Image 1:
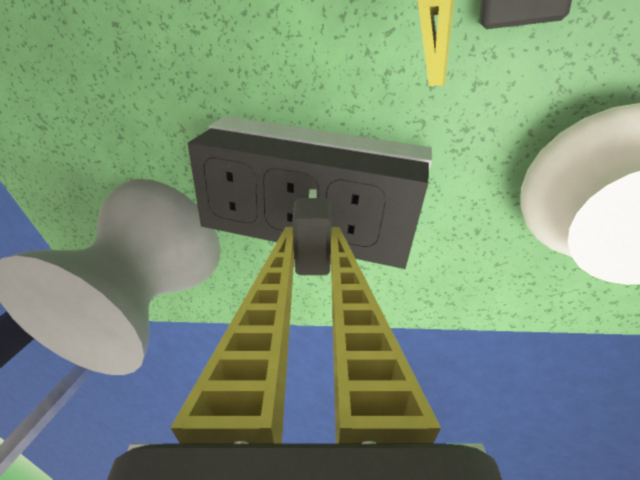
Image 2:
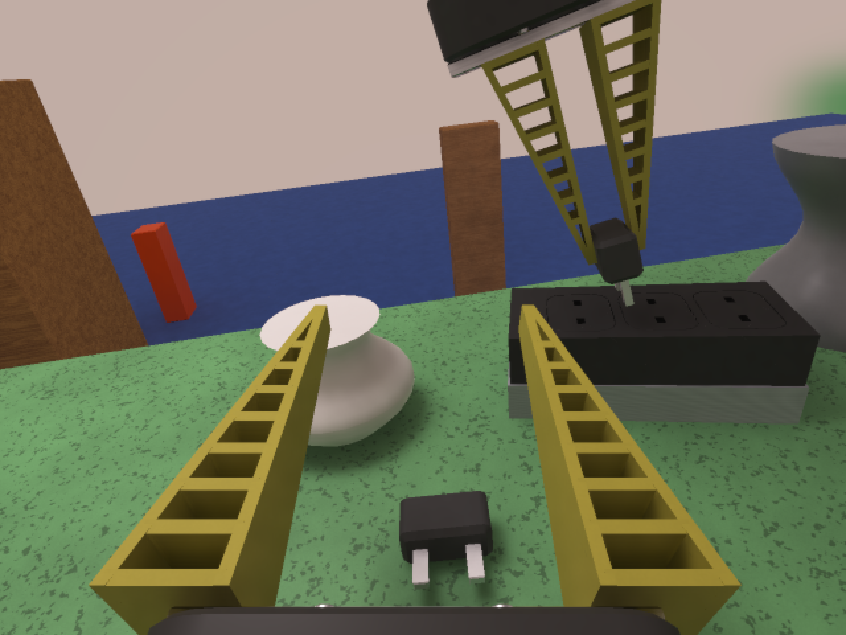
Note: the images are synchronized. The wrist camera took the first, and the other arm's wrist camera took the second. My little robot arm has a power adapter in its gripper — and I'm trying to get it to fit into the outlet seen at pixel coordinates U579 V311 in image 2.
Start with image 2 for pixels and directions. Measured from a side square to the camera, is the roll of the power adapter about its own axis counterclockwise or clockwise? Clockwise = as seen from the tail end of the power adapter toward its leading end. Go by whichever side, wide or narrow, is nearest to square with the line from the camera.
Counterclockwise
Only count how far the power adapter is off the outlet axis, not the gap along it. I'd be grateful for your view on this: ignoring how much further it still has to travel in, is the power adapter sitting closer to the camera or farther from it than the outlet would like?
closer
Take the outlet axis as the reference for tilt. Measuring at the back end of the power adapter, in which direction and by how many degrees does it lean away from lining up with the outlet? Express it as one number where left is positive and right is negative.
+15°
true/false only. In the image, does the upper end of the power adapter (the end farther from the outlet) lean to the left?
true
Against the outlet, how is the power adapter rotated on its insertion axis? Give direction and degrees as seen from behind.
Anticlockwise 3°
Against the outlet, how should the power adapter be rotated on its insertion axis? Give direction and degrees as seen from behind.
Clockwise 3°
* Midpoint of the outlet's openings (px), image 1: (353, 214)
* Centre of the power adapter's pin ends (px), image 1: (313, 209)
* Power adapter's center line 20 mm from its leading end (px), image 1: (312, 229)
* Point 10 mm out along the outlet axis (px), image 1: (350, 223)
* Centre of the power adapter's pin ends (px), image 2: (624, 296)
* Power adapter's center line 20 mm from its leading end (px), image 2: (616, 262)
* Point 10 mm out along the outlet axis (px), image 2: (579, 295)
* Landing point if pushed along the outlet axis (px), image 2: (622, 316)
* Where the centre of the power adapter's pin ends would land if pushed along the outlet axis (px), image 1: (318, 199)
